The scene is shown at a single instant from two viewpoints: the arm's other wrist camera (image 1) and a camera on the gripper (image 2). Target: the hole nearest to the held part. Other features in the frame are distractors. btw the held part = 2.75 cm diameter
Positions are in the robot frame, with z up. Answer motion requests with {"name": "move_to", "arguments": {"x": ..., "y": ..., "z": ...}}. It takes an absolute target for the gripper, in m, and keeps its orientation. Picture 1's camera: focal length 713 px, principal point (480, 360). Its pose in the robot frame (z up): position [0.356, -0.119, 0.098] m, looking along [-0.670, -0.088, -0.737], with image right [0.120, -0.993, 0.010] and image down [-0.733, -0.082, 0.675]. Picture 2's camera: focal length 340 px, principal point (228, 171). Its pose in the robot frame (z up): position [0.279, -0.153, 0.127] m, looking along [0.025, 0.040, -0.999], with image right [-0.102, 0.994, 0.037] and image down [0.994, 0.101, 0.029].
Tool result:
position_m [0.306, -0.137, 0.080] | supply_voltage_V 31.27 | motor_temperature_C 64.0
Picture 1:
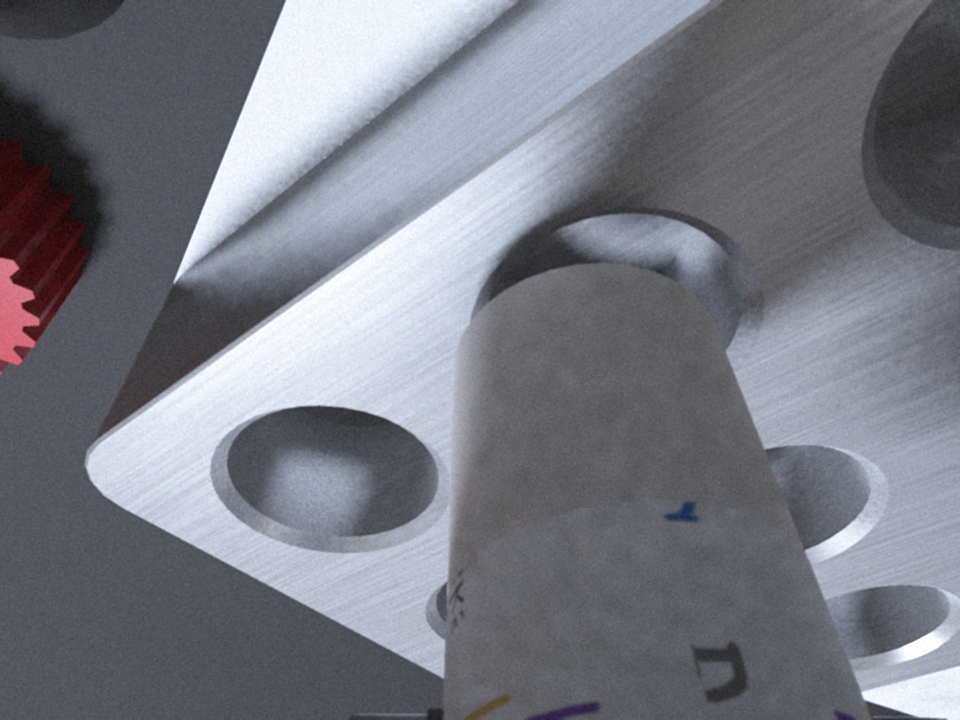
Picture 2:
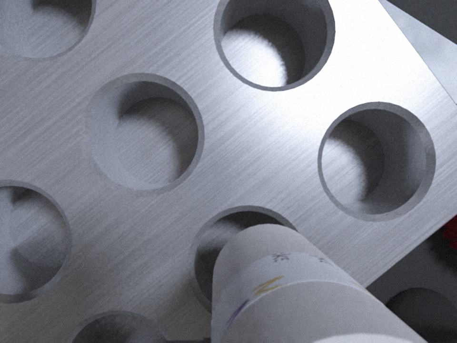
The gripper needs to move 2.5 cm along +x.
{"name": "move_to", "arguments": {"x": 0.331, "y": -0.137, "z": 0.080}}
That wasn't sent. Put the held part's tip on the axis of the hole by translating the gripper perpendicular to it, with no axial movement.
{"name": "move_to", "arguments": {"x": 0.305, "y": -0.141, "z": 0.080}}
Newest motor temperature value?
64.0 C
